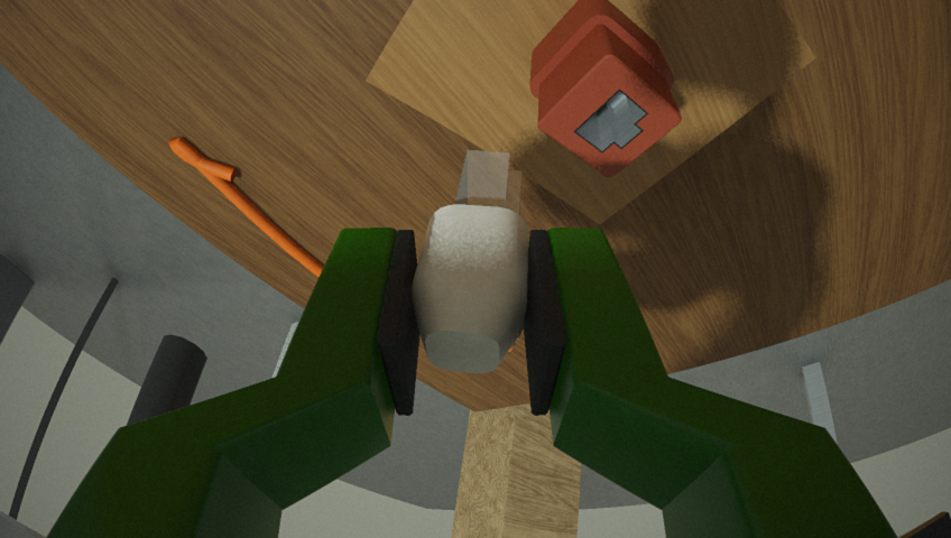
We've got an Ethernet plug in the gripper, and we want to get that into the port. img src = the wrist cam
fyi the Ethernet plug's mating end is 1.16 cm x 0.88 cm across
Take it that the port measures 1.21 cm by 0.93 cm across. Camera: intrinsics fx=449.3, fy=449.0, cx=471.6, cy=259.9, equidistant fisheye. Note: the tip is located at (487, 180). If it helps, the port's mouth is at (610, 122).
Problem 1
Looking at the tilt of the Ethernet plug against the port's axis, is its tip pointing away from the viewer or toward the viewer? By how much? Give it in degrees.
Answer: 5° away

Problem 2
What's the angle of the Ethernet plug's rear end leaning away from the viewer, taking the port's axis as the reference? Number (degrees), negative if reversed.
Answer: -5

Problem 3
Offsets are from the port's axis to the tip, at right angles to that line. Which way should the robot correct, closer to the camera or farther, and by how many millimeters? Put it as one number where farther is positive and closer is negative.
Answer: -1 mm

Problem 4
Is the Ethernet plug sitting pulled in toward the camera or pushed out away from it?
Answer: Pushed out away from the camera, 1 mm.

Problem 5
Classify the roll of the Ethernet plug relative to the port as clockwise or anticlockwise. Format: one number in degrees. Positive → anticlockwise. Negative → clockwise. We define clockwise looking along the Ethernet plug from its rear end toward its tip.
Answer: 34

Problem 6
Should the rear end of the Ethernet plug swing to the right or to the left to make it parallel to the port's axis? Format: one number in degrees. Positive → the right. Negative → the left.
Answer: -2

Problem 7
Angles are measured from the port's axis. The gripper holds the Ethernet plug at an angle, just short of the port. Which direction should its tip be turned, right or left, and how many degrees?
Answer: Right, 2 degrees

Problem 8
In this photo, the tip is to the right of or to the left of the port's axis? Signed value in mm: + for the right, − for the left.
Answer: -22

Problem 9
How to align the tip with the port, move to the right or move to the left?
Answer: right
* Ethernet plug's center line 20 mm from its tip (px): (475, 267)
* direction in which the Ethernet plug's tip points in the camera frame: [0.11, -0.71, 0.70]
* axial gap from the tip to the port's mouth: 17 mm
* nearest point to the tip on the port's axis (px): (620, 178)
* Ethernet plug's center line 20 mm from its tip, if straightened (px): (471, 276)
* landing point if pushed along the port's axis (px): (496, 124)
